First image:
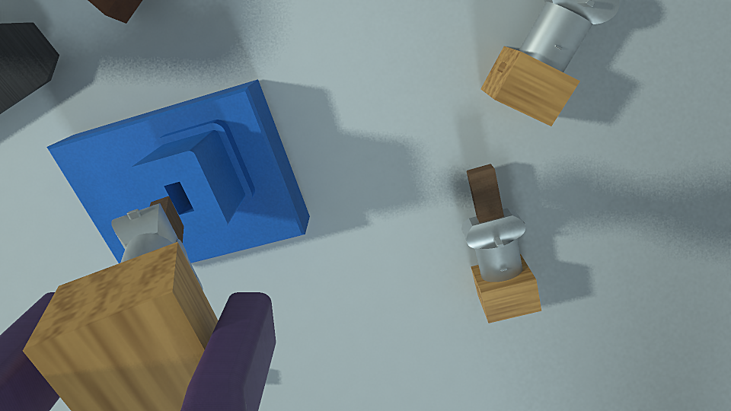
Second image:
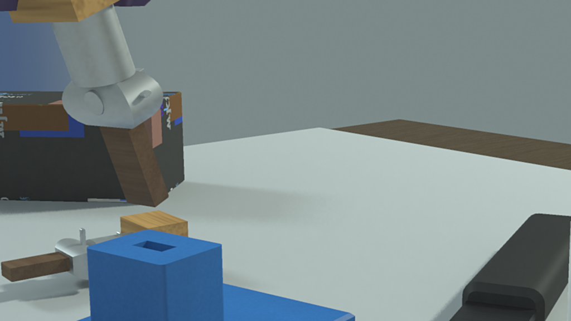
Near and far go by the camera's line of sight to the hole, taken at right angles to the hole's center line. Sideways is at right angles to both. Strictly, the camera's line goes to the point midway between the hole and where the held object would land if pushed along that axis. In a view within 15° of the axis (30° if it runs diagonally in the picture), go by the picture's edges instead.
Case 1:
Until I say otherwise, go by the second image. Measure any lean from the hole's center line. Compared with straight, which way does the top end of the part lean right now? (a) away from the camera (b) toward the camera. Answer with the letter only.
b
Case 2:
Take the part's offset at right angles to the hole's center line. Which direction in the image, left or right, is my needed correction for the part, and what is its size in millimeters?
Right, 0.8 mm
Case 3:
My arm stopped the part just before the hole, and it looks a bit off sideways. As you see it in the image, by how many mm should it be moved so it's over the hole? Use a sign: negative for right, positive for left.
-0.8 mm
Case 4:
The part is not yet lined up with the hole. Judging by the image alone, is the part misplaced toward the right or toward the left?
Toward the left
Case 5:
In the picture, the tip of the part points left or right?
right
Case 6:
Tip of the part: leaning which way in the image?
Right
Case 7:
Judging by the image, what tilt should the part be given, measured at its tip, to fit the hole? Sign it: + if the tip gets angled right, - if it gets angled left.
-15°
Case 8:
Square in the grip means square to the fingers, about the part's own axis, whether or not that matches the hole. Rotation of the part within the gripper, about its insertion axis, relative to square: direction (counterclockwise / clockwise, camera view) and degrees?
counterclockwise, 15°
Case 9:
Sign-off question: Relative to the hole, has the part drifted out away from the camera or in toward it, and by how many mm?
In toward the camera, 1.0 mm
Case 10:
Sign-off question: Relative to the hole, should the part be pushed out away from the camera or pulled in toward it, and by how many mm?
Out away from the camera, 1.0 mm
